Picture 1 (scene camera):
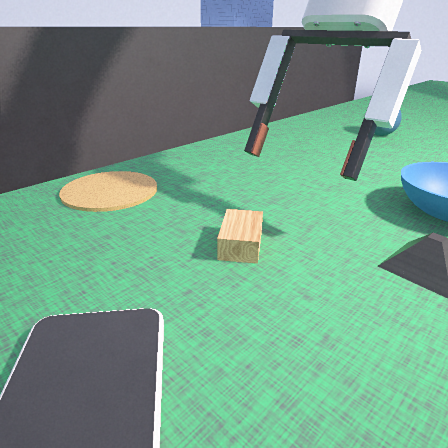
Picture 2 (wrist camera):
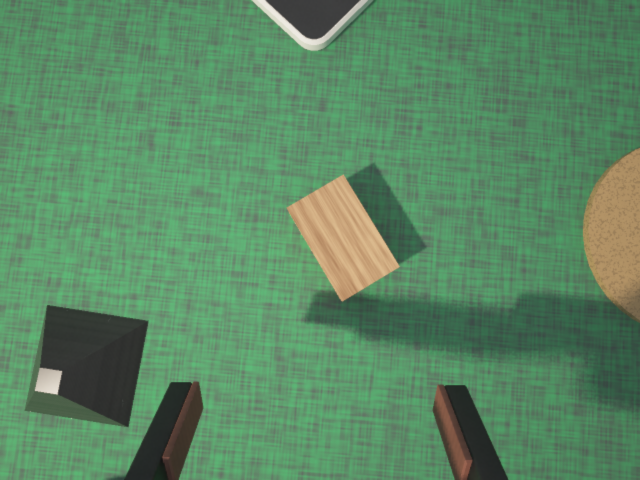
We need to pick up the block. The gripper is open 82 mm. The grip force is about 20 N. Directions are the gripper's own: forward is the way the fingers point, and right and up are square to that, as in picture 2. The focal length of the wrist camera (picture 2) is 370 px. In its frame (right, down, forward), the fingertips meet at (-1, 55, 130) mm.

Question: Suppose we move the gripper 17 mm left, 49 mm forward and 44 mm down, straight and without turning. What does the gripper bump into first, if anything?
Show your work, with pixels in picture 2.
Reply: Path of the gripper's tip: (318, 395) to (286, 381)
Height above the table: 55 mm to -10 mm
After 55 mm, a finger hits the table at (205, 391).
Answer: The table

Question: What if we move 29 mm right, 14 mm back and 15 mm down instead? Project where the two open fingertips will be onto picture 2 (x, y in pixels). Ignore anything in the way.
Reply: (282, 461) and (526, 464)

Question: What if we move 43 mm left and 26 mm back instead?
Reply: (25, 466) and (309, 469)

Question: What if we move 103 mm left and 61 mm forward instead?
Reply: (32, 294) and (195, 296)
